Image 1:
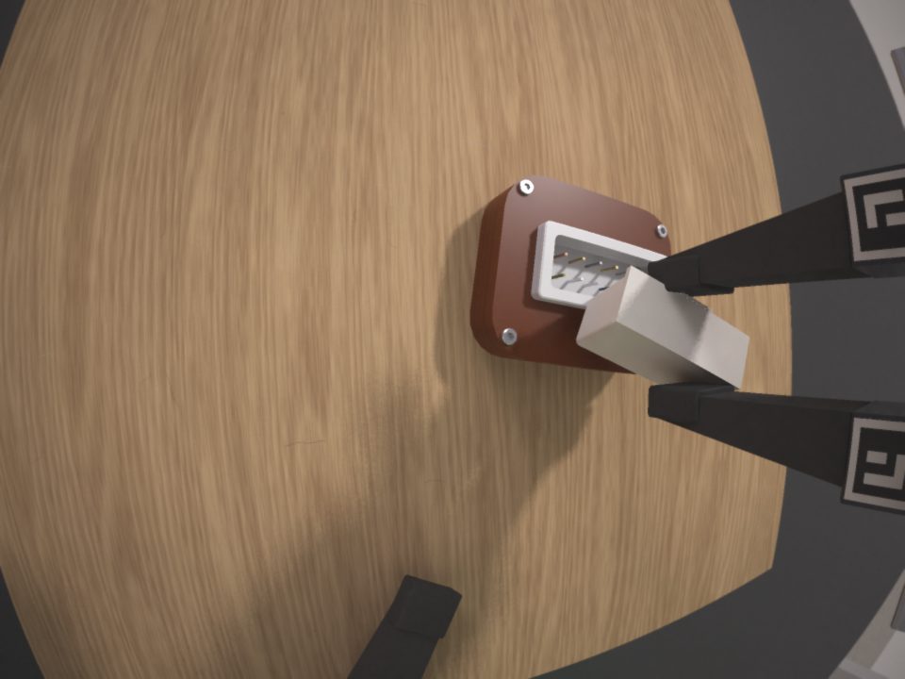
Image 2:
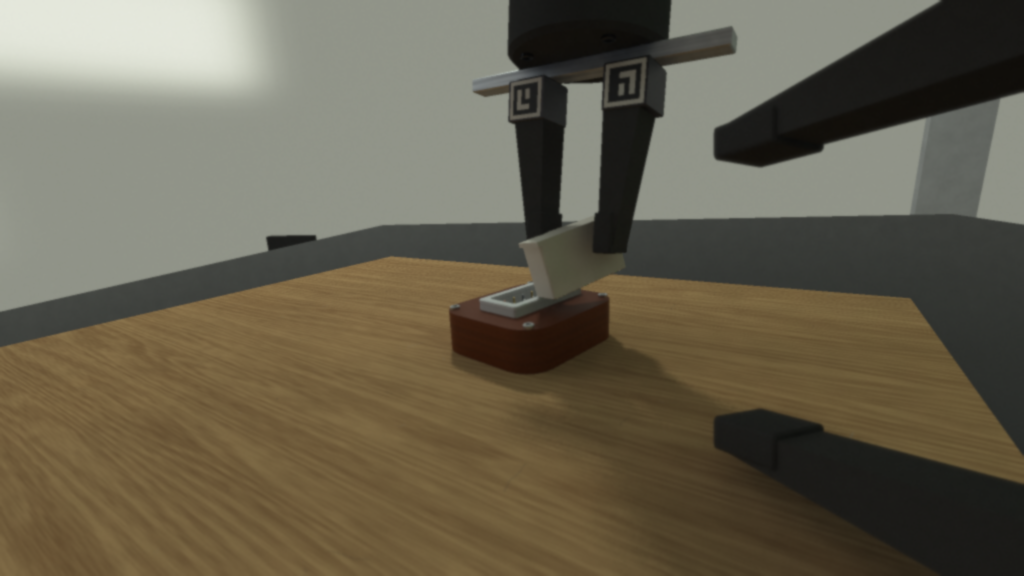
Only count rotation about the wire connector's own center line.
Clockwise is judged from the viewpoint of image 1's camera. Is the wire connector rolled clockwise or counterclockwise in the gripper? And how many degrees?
Clockwise, 25°

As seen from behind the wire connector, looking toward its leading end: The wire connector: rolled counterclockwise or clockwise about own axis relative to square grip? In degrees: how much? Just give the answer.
Clockwise, 25°

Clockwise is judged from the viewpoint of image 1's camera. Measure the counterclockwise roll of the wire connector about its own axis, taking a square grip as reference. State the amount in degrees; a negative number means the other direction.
-25
